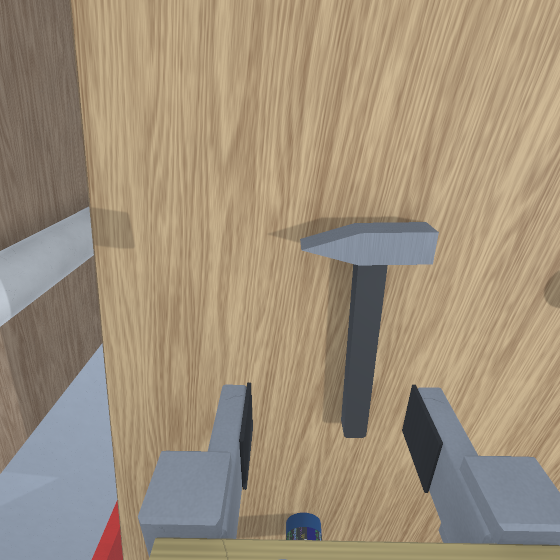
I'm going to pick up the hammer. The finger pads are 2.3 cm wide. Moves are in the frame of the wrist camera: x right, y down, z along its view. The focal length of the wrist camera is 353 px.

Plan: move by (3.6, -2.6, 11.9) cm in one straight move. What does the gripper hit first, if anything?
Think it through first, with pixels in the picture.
Path of the gripper's tip: (329, 406) to (356, 310)
Height above the table: 14.1 cm to 2.2 cm
Nothing is in the way.
Answer: Nothing

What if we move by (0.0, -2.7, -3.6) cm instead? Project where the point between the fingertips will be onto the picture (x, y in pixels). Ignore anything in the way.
(347, 356)

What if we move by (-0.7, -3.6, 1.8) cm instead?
(306, 308)

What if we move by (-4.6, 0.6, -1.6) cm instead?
(196, 442)

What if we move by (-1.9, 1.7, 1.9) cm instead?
(279, 431)

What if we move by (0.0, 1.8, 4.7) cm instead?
(316, 409)

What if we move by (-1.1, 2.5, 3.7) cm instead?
(295, 431)

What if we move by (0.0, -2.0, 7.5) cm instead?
(311, 327)

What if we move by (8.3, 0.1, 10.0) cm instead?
(433, 353)
